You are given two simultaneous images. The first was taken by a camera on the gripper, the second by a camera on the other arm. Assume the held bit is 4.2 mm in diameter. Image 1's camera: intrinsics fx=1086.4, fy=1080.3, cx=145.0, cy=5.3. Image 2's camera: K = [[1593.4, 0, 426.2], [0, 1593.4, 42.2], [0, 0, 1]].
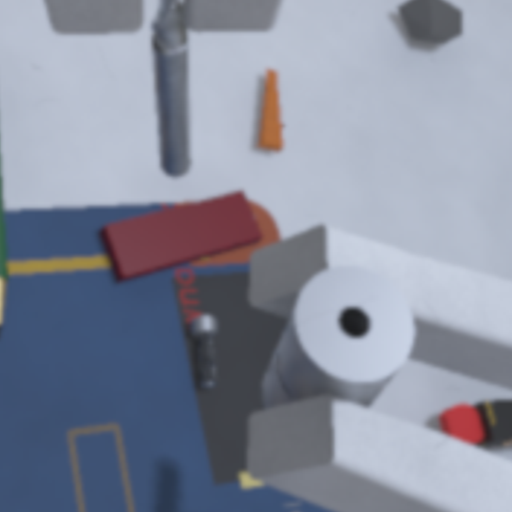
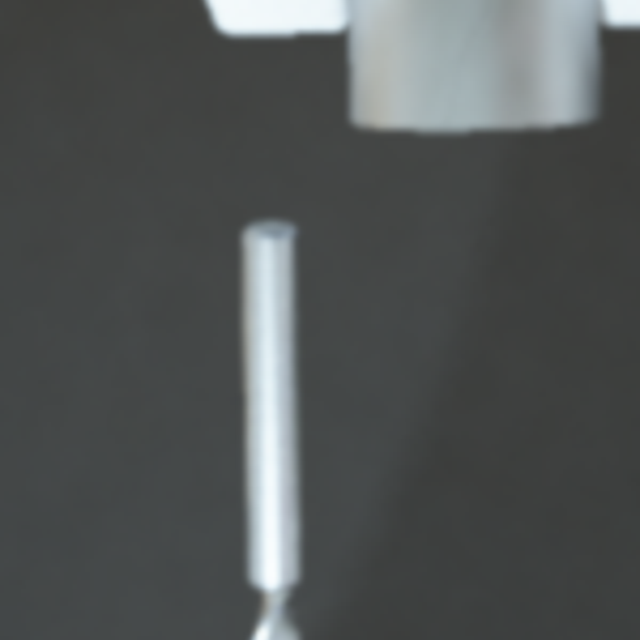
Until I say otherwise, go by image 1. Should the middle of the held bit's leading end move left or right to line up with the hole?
Right
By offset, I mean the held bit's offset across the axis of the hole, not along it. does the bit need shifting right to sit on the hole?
yes
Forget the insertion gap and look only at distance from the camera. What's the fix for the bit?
Move it toward the camera.
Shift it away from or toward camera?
Toward
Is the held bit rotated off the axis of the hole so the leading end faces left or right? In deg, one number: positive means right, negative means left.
+5
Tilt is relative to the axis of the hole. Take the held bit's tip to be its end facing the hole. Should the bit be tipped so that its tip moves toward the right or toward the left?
Its tip should move toward the left.
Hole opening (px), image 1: [354, 322]
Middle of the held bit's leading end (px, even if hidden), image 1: [175, 164]
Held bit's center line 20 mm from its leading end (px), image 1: [171, 84]
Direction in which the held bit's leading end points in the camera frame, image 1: [0.05, 0.60, 0.80]
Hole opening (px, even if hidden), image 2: [476, 117]
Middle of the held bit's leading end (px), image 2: [270, 227]
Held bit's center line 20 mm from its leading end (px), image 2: [273, 467]
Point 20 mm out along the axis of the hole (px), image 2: [483, 426]
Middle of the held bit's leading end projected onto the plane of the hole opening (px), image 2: [266, 97]
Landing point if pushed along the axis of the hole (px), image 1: [171, 198]
